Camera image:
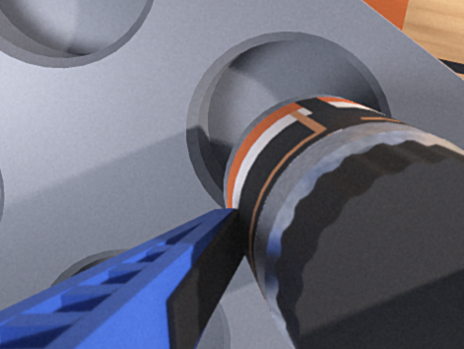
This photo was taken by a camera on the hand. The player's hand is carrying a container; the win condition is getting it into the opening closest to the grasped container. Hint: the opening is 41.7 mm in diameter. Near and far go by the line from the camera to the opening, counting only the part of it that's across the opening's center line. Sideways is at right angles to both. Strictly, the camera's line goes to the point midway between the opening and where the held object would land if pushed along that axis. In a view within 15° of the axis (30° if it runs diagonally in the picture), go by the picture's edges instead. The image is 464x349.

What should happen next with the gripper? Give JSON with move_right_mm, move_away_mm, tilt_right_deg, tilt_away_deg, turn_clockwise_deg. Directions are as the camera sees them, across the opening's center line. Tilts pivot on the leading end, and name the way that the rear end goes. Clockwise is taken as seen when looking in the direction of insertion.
{"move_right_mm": -8.1, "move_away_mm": -5.6, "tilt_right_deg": -17, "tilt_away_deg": 9, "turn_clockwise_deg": 0}

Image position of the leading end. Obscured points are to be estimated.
(312, 181)

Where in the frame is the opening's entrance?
(289, 135)

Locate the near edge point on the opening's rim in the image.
(324, 48)

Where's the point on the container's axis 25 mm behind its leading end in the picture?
(349, 216)

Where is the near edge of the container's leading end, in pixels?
(338, 106)

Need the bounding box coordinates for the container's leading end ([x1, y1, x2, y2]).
[232, 102, 385, 256]

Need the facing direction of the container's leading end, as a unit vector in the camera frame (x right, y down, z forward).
[-0.34, -0.15, 0.93]

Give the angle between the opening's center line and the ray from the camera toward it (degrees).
15 deg

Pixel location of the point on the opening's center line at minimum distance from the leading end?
(285, 143)

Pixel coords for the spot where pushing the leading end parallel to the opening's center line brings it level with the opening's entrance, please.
(314, 171)
